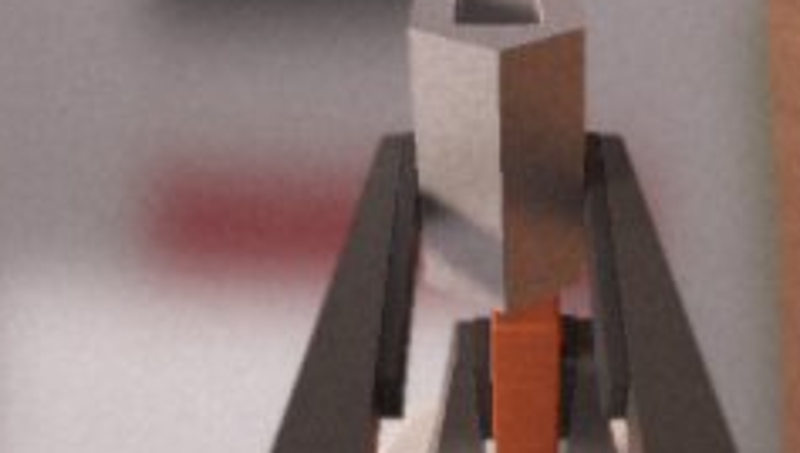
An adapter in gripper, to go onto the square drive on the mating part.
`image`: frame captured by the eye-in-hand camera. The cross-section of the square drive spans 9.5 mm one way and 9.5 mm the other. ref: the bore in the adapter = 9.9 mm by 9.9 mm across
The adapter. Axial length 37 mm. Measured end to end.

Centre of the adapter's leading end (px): x=504, y=259
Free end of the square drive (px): x=525, y=303
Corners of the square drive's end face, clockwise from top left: x=495, y=284, x=553, y=283, x=556, y=322, x=495, y=323
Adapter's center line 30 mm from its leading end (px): x=498, y=62
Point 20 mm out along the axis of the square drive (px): x=525, y=193
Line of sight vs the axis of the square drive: 45°
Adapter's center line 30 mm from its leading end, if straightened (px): x=501, y=69
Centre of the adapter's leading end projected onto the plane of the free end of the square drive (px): x=505, y=312
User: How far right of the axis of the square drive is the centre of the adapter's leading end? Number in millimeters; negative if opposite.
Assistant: -2.7
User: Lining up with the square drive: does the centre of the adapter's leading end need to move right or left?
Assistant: Right
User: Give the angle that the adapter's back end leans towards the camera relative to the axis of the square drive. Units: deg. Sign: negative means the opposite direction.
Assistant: -3
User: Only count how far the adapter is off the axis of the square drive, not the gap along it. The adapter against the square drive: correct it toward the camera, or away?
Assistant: away
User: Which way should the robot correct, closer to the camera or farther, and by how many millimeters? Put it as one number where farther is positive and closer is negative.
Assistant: +1.8 mm
